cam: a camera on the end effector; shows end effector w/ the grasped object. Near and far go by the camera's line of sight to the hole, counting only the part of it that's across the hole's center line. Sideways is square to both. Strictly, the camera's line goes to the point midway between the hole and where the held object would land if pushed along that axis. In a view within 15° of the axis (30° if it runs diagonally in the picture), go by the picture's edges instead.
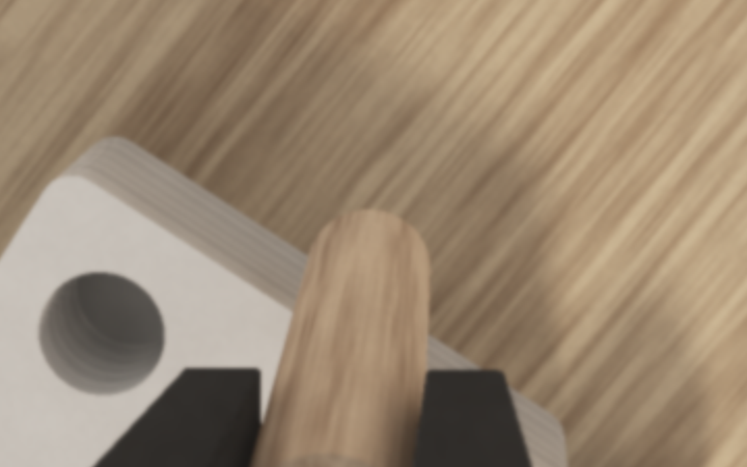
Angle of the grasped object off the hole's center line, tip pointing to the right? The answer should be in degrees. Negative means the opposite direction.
-2

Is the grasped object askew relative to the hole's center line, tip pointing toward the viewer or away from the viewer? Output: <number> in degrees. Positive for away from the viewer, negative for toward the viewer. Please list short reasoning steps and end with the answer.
If it were straight, the grasped object would be seen about 19° from end-on
It's seen about 21° from end-on
Its rear end leans 21 - 19 = 2° away from the viewer, so its tip points toward the viewer
Answer: -2

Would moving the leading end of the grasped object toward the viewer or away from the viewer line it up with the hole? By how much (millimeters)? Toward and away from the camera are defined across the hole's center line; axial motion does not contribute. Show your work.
Tip at (369,264), hole at (101,333)
Gap along the axis ≈ 0.3 mm
Pushed straight in, it lands at (369,262)
Its miss has a component of 183.4 px toward the viewer
Scale that way ≈ 10.72 px/mm
Offset = 183.4 / 10.72 = 17.1 mm
Answer: Away, 17.1 mm
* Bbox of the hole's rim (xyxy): [38, 271, 165, 395]
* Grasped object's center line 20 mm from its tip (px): (354,358)
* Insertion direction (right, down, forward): [0.03, -0.10, 0.99]
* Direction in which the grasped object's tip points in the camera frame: [0.00, -0.14, 0.99]
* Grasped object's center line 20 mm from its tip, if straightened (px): (347,349)
